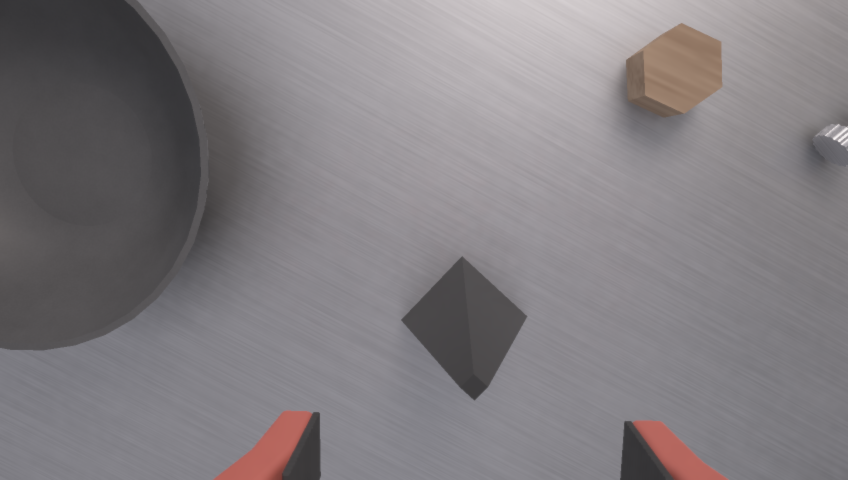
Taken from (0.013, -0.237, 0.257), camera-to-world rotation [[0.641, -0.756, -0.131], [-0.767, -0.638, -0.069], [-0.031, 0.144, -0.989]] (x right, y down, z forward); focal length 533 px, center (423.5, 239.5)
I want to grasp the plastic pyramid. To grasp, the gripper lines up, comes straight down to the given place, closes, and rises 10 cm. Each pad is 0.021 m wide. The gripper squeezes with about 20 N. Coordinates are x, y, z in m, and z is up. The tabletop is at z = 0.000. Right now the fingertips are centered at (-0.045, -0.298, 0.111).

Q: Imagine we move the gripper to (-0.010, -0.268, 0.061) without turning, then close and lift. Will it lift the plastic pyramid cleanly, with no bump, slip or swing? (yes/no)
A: no

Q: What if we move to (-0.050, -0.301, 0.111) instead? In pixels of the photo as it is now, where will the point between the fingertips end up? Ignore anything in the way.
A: (467, 467)

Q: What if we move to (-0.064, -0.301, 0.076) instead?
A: (438, 439)

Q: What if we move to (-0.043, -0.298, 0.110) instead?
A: (474, 441)
